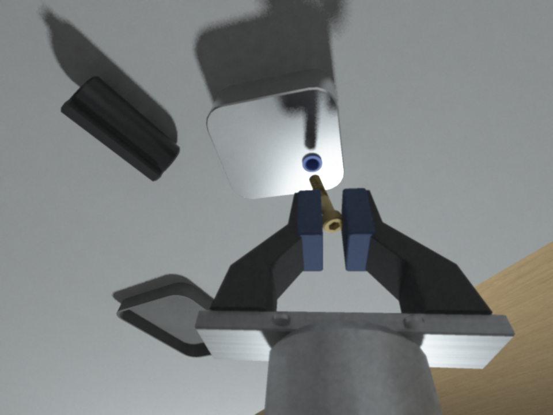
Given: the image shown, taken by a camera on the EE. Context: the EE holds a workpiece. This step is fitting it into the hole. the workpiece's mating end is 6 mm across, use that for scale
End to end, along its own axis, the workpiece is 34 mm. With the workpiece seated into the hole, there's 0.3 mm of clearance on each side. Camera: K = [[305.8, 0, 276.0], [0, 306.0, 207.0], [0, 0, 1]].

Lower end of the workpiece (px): (314, 178)
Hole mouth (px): (312, 164)
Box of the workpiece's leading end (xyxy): [308, 173, 319, 183]
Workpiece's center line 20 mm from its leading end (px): (325, 204)
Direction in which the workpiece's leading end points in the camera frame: [-0.16, -0.66, 0.74]
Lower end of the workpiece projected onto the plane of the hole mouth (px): (313, 167)
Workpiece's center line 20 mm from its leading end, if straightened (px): (315, 205)
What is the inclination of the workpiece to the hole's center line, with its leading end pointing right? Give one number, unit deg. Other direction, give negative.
-13
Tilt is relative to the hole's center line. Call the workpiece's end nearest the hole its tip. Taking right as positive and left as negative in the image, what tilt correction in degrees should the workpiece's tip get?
13°
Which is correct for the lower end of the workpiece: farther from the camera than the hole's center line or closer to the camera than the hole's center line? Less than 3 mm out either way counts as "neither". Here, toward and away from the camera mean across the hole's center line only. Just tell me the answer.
neither
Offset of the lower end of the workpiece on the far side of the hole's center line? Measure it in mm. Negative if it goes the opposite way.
1.8
